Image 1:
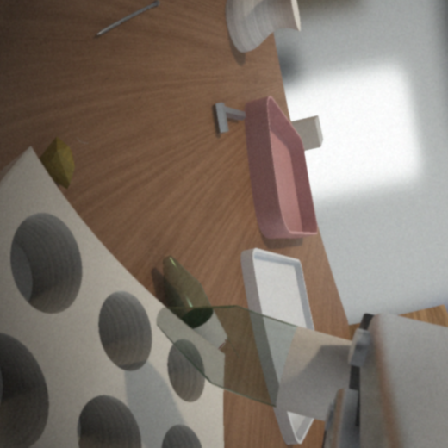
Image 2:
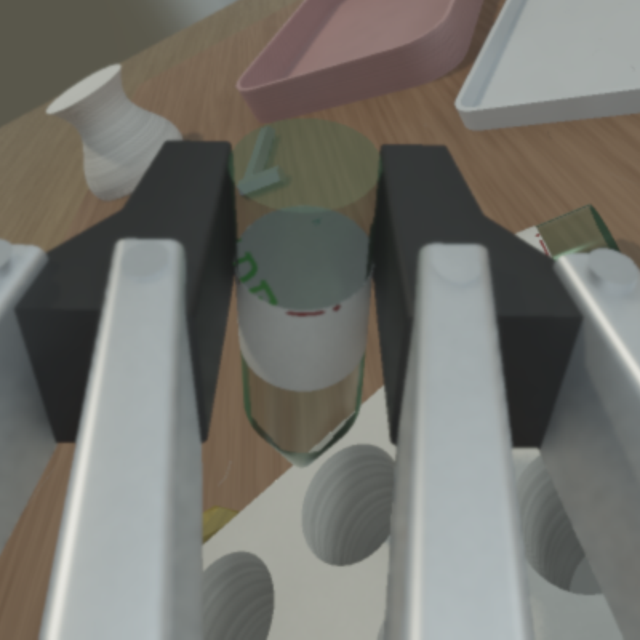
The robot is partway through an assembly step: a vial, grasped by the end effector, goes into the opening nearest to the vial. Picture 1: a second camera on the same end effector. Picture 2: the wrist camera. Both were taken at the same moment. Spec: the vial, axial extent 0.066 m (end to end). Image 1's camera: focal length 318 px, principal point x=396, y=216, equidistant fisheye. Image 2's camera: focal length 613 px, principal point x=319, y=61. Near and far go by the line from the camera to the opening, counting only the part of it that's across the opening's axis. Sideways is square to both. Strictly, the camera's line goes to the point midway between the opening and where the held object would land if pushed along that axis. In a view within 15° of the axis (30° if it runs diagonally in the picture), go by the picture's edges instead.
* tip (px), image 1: x=161, y=316
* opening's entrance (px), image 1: x=127, y=330
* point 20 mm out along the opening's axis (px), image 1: x=181, y=326
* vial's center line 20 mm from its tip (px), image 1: x=233, y=348
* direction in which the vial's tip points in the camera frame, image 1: [-0.95, -0.30, -0.14]
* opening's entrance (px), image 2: x=351, y=500
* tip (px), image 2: x=301, y=453
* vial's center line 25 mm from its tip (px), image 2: x=303, y=363
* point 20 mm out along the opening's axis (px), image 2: x=301, y=434
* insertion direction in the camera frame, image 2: [0.46, 0.82, 0.34]
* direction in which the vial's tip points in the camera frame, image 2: [-0.02, 0.88, 0.47]
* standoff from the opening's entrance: 15 mm
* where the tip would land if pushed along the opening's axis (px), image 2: x=338, y=500
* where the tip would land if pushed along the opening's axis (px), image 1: x=123, y=320
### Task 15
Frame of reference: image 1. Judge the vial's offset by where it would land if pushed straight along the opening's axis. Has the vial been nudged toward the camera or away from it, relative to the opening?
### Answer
Toward it
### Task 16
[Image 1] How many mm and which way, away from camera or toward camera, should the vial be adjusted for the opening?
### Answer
1 mm away from the camera.
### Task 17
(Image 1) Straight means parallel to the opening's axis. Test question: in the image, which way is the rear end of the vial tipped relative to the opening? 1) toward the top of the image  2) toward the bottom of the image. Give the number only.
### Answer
2
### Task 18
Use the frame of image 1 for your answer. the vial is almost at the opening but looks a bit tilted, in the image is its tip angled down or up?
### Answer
its tip is angled up.
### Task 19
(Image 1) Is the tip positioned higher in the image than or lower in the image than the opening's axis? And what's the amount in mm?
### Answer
3 mm higher
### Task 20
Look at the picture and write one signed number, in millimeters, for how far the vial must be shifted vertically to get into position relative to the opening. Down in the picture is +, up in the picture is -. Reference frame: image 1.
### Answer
+3 mm
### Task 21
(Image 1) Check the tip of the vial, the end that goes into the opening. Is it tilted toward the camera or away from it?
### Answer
Toward the camera
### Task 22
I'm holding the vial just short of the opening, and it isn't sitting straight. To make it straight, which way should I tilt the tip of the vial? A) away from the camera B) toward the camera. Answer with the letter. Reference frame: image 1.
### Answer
A
